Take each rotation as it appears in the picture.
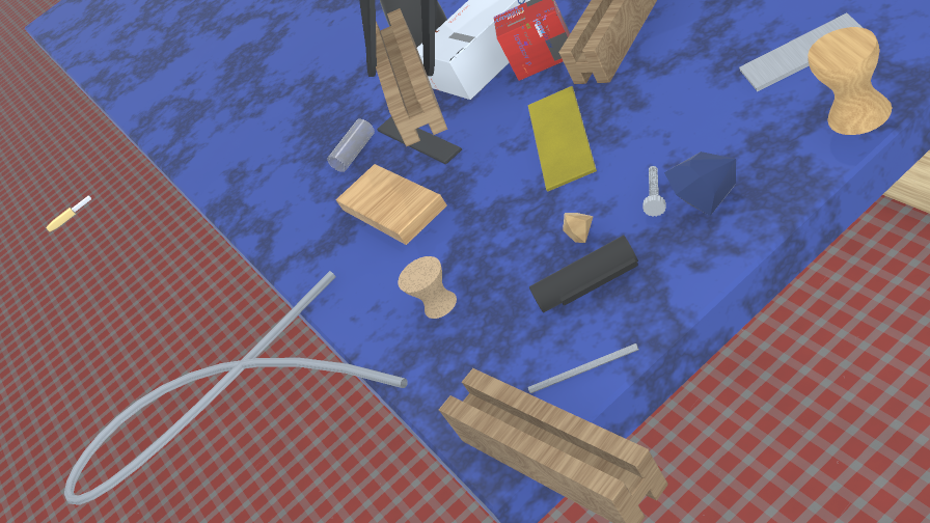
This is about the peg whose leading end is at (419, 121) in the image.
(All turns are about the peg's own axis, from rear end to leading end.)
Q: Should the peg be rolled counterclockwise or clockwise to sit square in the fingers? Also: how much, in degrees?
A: Clockwise, 26°
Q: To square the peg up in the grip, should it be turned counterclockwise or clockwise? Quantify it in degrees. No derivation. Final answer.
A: Clockwise, 26°
